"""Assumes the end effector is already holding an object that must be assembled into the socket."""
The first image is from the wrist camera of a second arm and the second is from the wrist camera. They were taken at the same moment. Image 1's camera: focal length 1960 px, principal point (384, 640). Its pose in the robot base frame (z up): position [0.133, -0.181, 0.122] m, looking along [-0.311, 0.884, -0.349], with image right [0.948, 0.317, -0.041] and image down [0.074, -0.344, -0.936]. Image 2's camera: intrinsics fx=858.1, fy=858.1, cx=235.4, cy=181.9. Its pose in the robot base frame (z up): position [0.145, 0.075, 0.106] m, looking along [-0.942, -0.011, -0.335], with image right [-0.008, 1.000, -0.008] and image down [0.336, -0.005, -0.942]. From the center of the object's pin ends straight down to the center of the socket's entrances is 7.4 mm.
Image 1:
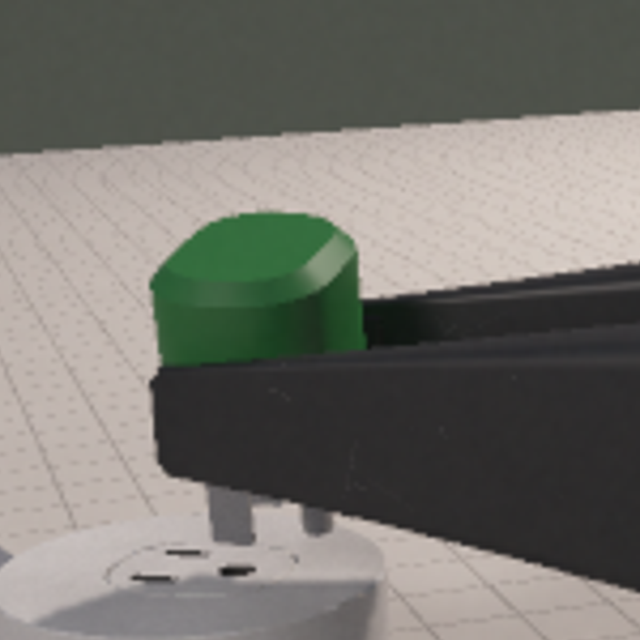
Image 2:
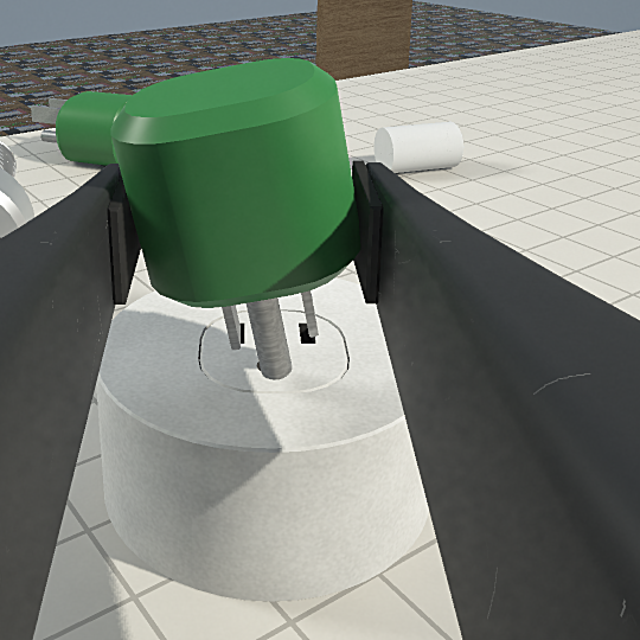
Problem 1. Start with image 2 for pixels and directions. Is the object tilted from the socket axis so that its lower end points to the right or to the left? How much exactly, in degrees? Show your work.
Lower end at (275, 351)
30 mm back along its center line: (238, 178)
If it were straight, that would be at (277, 172)
The difference has a component of 38.4 px to the left
At about 6.84 px/mm, that's 38.4 / 6.84 = 5.6 mm
Its back end leans asin(5.6 / 30) = 11° that way, so its lower end points to the right
=> right, 11°

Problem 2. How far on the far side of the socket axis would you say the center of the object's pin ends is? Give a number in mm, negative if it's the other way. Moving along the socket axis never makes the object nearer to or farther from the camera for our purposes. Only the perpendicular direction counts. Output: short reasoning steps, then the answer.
Image 2: lower end at (275, 351), socket at (273, 347)
Image 1: lower end at (281, 527), socket at (201, 568)
Let g be the gap along the axis, d the offset away from image 2's camera, and s the offset to the right in image 2
s ≈ 0.5 mm
In image 2 it looks -0.6 mm out along the axis: 0.86 g + 0.51 d = -0.6
In image 1 it looks 12.4 mm across the axis (right is positive): -0.89 d + 0.45 s = 12.4
Solving: g = 7.4 mm, d = -13.7 mm
=> -13.7

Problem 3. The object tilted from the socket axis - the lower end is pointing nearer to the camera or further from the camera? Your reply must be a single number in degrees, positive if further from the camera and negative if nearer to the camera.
3

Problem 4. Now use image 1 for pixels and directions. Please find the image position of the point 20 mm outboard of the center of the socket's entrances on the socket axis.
(191, 441)

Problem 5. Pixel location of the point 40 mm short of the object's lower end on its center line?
(255, 274)

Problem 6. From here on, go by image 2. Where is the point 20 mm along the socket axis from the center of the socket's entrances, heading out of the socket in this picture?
(273, 243)

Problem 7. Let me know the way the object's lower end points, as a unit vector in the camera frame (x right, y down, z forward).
[0.20, 0.91, 0.36]

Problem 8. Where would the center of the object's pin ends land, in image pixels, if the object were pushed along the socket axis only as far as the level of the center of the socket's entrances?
(275, 391)

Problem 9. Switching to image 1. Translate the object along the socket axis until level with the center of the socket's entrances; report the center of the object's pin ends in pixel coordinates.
(284, 573)

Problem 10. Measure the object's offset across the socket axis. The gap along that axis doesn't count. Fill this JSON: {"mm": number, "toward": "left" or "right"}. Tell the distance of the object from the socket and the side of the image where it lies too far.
{"mm": 12.5, "toward": "right"}

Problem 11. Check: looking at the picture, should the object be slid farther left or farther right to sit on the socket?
Farther left

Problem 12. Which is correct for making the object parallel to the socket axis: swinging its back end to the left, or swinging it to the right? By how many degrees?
right, 2°
